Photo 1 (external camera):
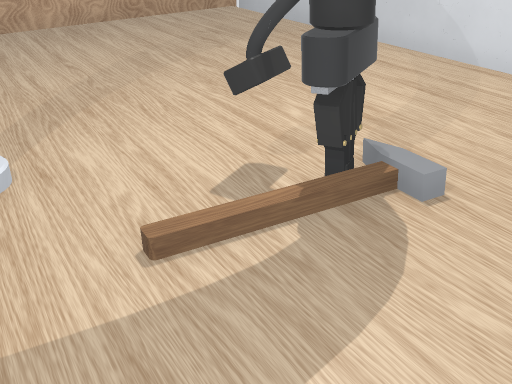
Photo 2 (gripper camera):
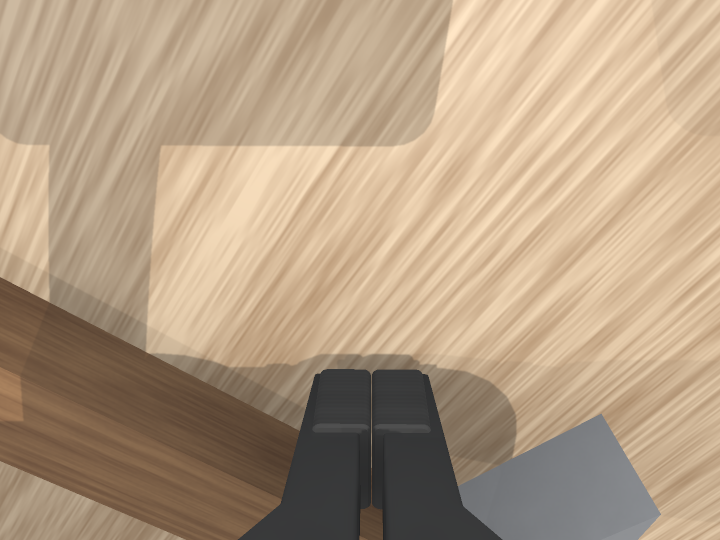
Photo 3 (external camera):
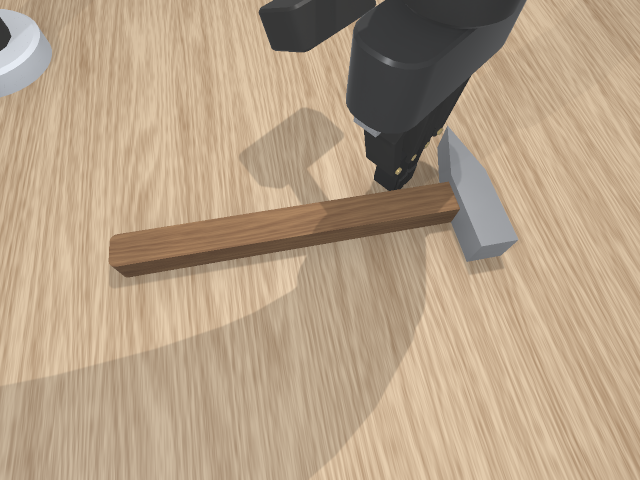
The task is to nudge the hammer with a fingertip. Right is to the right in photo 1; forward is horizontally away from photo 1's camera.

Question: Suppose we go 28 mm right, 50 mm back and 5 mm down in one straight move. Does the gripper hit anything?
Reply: Yes
